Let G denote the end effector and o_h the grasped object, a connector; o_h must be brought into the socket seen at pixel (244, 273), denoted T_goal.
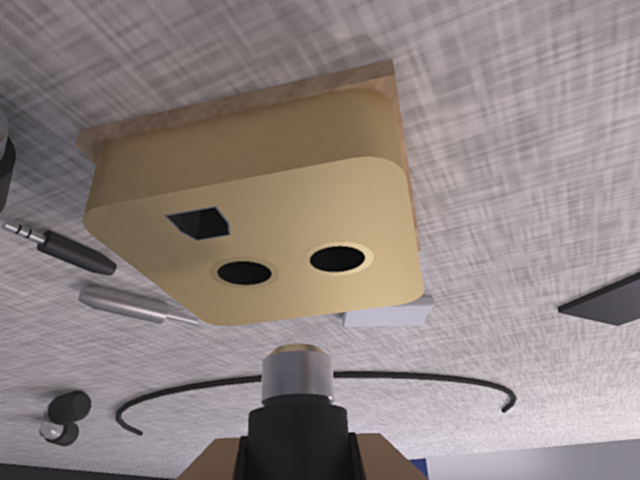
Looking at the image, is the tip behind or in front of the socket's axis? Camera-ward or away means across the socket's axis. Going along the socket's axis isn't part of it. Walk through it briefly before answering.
Tip at (297, 351), socket at (244, 273)
Gap along the axis ≈ 32.3 mm
Pushed straight in, it lands at (295, 234)
Its miss has a component of 40.2 px toward the viewer
Scale that way ≈ 1.68 px/mm
Offset = 40.2 / 1.68 = 23.9 mm
Answer: In front
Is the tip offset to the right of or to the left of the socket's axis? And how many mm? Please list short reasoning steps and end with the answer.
Tip at (297, 351), socket at (244, 273)
Gap along the axis ≈ 32.3 mm
Pushed straight in, it lands at (295, 234)
Its miss has a component of 49.9 px to the right
Scale that way ≈ 3.49 px/mm
Offset = 49.9 / 3.49 = 14.3 mm
Answer: 14.3 mm right
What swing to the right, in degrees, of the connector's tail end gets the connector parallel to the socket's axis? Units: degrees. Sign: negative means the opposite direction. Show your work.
Tip at (297, 351)
20 mm back along its center line: (298, 442)
If it were straight, that would be at (298, 442)
The difference has a component of 0.0 px to the left
At about 4.67 px/mm, that's 0.0 / 4.67 = 0.0 mm
Its tail end leans asin(0.0 / 20) = 0° that way
Answer: 0
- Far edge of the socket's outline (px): (245, 285)
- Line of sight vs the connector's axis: 72°
